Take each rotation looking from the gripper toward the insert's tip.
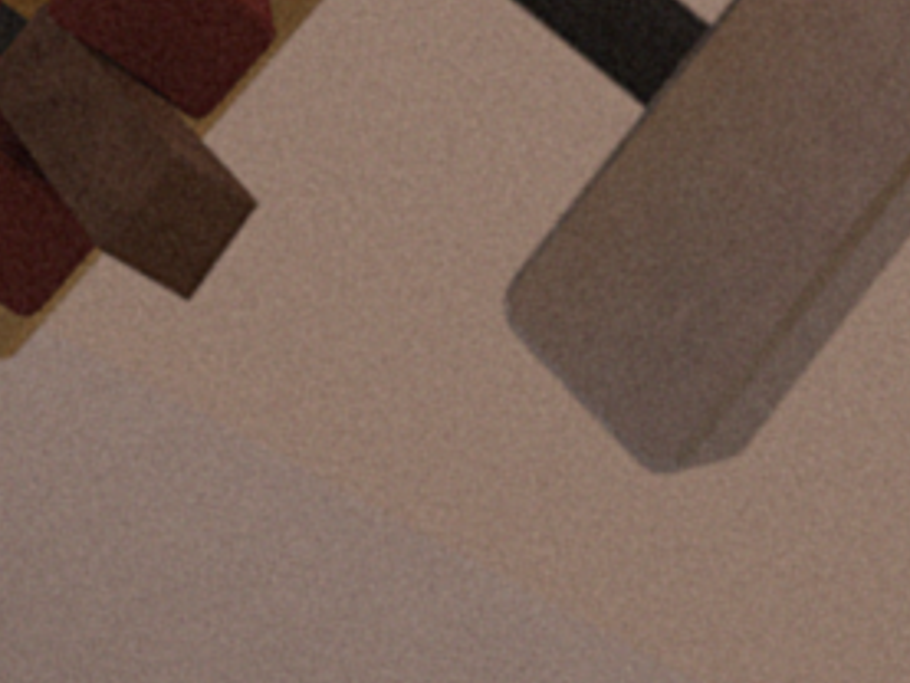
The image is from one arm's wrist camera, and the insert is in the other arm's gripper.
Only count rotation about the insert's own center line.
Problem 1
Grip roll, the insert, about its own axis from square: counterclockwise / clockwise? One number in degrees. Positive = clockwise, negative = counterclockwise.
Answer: -1
